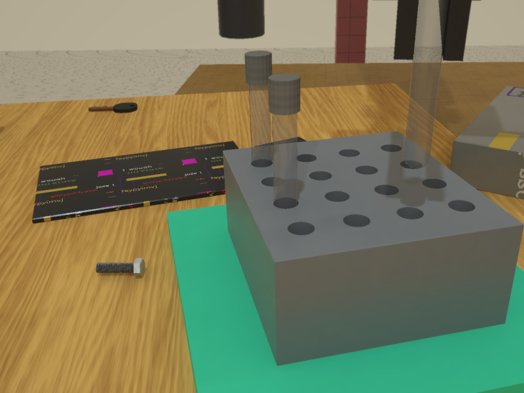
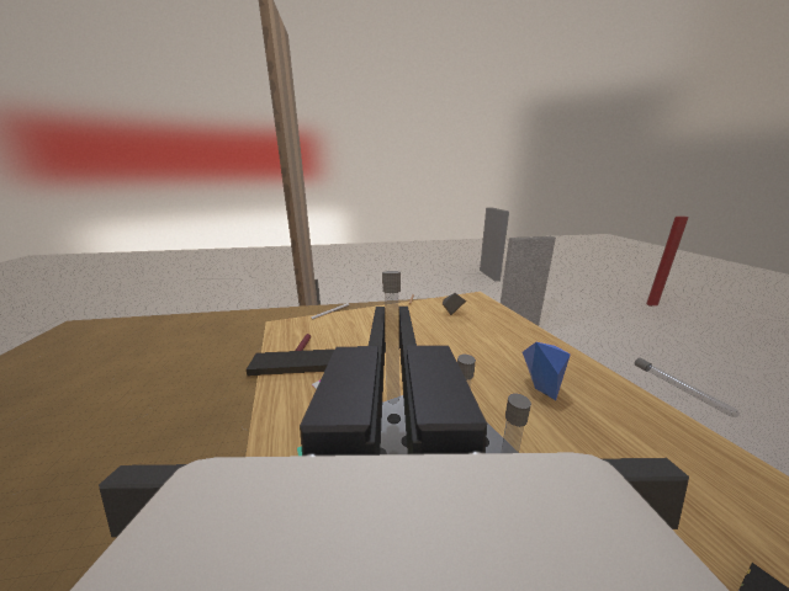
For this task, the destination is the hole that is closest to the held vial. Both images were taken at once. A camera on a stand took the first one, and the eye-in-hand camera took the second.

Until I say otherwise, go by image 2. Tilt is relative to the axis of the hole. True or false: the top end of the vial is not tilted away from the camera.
False
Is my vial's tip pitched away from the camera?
No.
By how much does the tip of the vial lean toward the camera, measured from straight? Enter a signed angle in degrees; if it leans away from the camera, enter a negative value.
10°
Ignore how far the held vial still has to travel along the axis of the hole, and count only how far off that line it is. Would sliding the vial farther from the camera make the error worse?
No
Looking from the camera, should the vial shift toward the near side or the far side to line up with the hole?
Far side
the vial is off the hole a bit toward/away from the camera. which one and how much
toward, 3 mm
